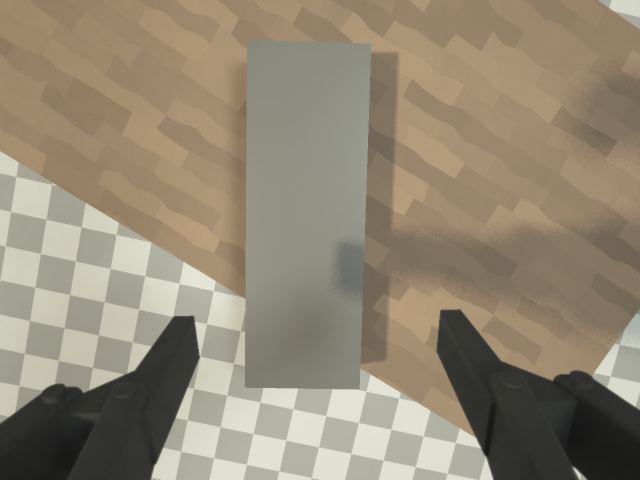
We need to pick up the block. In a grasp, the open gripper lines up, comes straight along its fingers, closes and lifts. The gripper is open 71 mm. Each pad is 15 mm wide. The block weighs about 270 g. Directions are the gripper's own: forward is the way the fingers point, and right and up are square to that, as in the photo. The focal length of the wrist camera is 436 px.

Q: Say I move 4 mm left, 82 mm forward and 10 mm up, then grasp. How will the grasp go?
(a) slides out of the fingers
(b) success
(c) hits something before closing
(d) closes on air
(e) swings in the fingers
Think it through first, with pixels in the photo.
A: Open fingertips: (228, 218) and (382, 215)
Their height above the table: 41 mm
Way in: clear.
Between the pads: nothing. They close 8 mm short of it.
Answer: d
